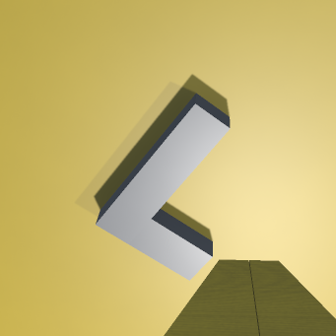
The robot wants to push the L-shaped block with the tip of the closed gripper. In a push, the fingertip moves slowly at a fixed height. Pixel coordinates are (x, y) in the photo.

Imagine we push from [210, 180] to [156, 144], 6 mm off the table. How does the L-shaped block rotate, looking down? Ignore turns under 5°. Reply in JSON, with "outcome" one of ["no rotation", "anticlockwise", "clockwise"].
{"outcome": "anticlockwise"}
